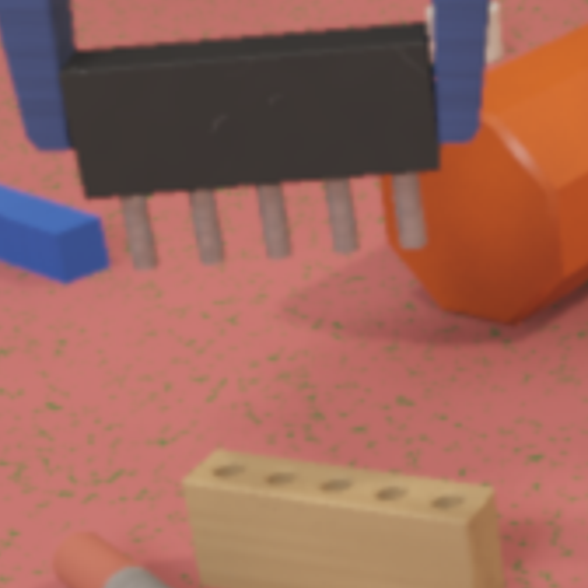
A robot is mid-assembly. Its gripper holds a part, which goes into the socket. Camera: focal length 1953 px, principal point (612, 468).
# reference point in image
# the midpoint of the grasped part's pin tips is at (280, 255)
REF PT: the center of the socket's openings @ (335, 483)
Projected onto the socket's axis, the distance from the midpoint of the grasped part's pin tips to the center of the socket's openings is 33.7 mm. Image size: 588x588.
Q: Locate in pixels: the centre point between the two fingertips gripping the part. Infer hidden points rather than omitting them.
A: (259, 140)
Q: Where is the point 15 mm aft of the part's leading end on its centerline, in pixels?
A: (260, 135)
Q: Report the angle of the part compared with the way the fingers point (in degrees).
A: 8
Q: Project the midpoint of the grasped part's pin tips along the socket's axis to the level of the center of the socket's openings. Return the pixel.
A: (316, 500)
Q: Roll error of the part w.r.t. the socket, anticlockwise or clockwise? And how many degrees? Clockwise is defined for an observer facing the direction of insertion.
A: 24 degrees anticlockwise
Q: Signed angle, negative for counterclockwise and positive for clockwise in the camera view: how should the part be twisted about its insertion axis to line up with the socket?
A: 24°
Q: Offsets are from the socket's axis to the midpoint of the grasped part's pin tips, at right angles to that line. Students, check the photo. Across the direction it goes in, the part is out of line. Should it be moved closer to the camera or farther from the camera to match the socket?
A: Farther
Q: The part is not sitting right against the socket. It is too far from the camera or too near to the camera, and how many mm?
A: Too near to the camera, by 3.8 mm.
